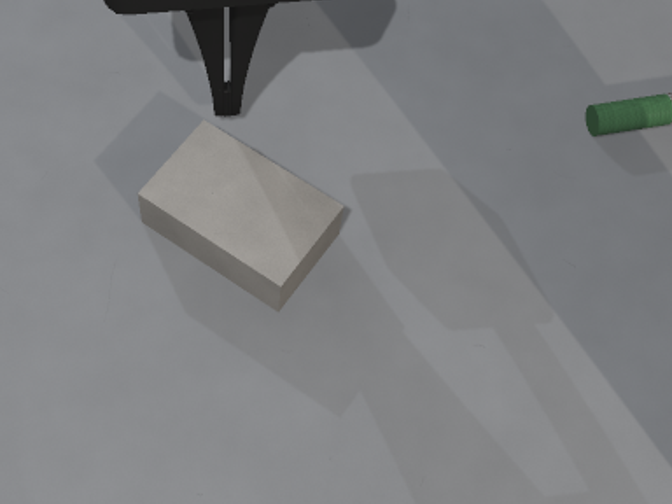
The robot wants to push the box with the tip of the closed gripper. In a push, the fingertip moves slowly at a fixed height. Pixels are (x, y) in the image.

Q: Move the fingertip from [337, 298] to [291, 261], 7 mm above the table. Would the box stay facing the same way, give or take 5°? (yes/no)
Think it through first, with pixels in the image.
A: In the image, it goes mostly left.
The center of mass is at [240, 214]. Projected to the push's height, it's at [240, 221].
The push's line passes through the center of mass.
Pushing left, through the center of mass, slides it with almost no turn.
Answer: yes
